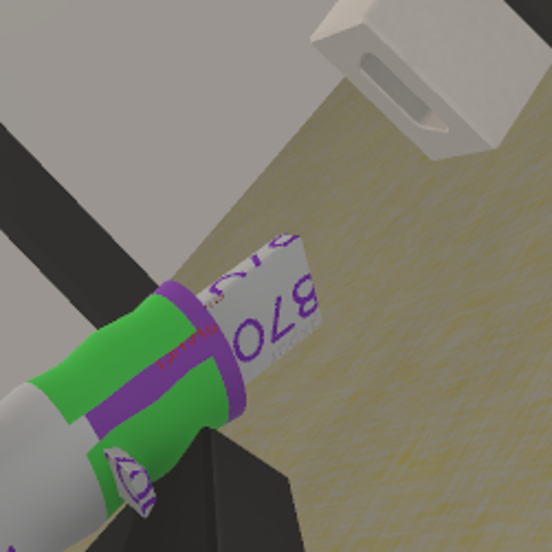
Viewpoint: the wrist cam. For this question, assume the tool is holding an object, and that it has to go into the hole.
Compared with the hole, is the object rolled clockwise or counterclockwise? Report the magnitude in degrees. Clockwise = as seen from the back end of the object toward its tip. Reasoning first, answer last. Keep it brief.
Across its tip, its midline runs from (290, 231) to (311, 315)
Matched to the hole, that would run from (274, 227) to (327, 320)
So it's rolled about 29° clockwise
=> clockwise, 29 deg
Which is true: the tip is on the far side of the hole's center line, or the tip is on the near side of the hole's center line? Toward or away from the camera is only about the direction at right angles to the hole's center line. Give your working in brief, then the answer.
Tip at (301, 274), hole at (399, 94)
Gap along the axis ≈ 20.5 mm
Pushed straight in, it lands at (430, 86)
Its miss has a component of 24.4 px to the near side
Scale that way ≈ 5.21 px/mm
Offset = 24.4 / 5.21 = 4.7 mm
=> near side
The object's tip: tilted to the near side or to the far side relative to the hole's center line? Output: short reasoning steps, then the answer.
If it were straight, the object would be seen about 71° from end-on
It's seen about 64° from end-on
Its back end leans 71 - 64 = 7° to the near side, so its tip points to the far side
=> far side
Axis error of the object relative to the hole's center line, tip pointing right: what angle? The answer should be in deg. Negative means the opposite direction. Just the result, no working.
16
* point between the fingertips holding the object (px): (32, 427)
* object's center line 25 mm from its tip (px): (46, 466)
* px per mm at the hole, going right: 11.4
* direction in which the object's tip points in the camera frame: [0.76, -0.42, 0.49]
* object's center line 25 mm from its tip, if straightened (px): (111, 550)
